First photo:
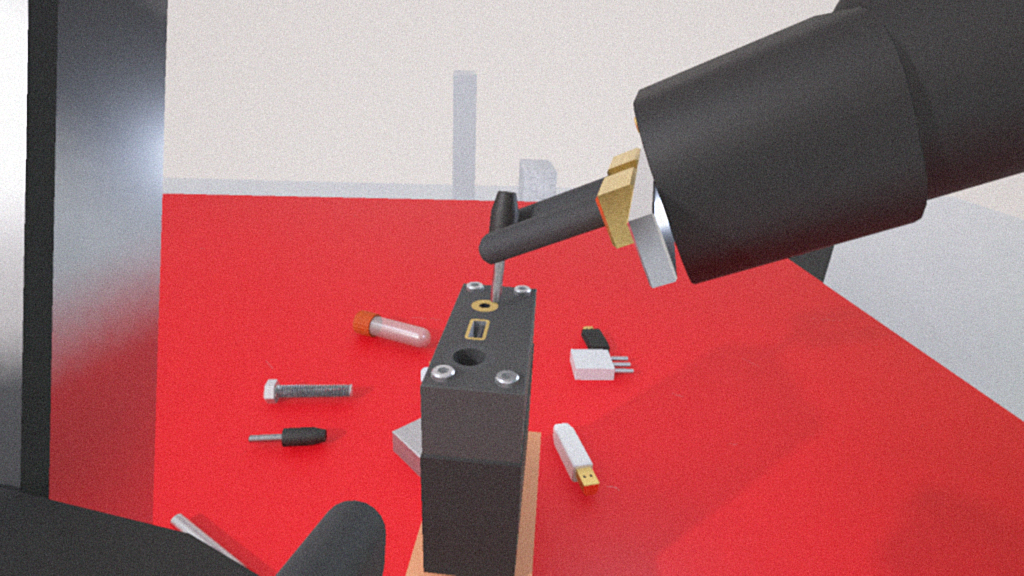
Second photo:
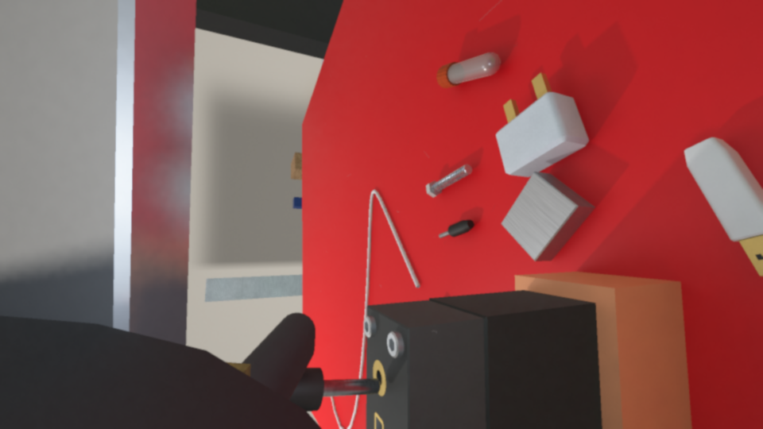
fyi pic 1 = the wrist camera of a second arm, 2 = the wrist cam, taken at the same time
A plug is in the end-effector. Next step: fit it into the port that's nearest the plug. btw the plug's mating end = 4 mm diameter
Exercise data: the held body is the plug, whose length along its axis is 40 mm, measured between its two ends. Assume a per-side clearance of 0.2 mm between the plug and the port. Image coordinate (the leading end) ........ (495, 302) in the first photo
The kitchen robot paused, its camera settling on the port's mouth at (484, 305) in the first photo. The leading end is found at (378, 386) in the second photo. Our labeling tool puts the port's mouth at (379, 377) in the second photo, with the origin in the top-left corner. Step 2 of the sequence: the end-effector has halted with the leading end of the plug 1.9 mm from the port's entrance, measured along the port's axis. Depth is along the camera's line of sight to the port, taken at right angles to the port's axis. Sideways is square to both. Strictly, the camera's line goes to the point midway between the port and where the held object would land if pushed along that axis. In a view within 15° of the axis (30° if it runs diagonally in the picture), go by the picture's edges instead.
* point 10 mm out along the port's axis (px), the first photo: (485, 280)
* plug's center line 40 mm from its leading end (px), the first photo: (507, 192)
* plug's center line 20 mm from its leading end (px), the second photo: (310, 388)
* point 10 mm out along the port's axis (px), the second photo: (347, 383)
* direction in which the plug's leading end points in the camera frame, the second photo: [0.88, 0.21, 0.44]
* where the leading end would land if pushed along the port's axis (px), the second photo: (384, 384)
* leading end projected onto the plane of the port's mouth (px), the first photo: (495, 307)

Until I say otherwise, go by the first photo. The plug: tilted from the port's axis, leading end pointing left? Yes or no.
yes

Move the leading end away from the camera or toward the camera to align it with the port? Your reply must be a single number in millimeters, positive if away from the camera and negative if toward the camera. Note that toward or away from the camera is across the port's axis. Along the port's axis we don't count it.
0.9

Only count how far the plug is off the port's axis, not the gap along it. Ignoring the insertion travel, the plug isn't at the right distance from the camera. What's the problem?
It's too close to the camera.

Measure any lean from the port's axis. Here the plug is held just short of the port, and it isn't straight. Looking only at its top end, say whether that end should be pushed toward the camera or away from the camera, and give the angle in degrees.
Toward the camera, 9°

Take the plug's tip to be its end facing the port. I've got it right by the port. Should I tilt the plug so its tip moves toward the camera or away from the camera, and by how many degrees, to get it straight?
Tip away from the camera, 9°

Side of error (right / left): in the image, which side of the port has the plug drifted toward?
Right

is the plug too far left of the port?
no
